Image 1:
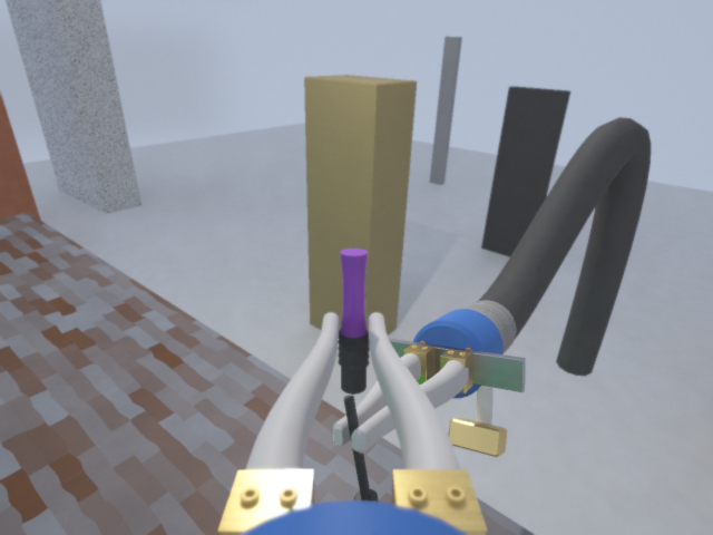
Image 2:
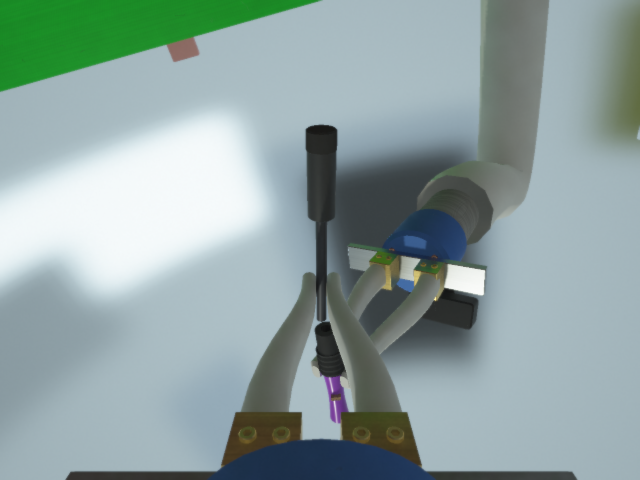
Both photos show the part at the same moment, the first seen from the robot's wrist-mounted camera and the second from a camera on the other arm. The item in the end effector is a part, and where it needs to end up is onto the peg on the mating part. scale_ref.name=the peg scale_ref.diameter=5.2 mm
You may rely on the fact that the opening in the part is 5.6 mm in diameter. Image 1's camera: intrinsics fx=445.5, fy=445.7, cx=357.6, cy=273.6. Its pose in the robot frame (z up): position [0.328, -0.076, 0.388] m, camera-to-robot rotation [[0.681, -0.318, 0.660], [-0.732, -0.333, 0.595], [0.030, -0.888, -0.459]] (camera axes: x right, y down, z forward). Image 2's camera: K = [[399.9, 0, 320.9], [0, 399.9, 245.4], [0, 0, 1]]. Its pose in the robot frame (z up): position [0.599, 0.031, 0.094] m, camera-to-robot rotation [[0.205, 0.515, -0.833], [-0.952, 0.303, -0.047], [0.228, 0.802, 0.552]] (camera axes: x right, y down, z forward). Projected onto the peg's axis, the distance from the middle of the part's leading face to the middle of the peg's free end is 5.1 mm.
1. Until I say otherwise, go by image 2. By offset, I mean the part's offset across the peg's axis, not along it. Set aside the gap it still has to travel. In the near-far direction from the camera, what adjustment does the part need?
Move it farther from the camera.
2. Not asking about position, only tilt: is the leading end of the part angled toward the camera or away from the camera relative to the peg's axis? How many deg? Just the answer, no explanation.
away, 4°
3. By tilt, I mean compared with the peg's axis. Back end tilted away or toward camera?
toward
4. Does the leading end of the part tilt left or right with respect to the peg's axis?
left
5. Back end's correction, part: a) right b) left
b
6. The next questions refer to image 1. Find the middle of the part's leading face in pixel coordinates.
(353, 387)
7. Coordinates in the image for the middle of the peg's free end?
(348, 398)
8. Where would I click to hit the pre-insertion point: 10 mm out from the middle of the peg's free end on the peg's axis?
(345, 379)
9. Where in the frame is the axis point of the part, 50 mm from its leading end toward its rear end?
(353, 287)
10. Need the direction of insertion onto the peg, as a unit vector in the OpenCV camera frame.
[0.14, 0.94, 0.31]
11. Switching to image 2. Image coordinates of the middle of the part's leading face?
(325, 328)
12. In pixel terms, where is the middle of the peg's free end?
(321, 318)
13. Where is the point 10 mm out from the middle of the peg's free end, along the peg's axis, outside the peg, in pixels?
(321, 332)
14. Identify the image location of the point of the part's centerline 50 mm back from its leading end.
(336, 395)
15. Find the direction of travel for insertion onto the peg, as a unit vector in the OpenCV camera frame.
[0.00, -0.85, -0.53]
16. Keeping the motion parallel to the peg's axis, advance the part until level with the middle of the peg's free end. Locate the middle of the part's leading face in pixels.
(325, 320)
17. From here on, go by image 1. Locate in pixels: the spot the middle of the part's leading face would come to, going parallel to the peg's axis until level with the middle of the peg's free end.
(355, 396)
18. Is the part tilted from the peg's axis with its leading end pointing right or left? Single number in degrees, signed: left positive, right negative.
8
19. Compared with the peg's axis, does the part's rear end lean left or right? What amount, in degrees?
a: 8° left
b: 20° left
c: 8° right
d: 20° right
c
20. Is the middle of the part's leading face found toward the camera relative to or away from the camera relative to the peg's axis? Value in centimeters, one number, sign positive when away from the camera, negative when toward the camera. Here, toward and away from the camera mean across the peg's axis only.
0.01
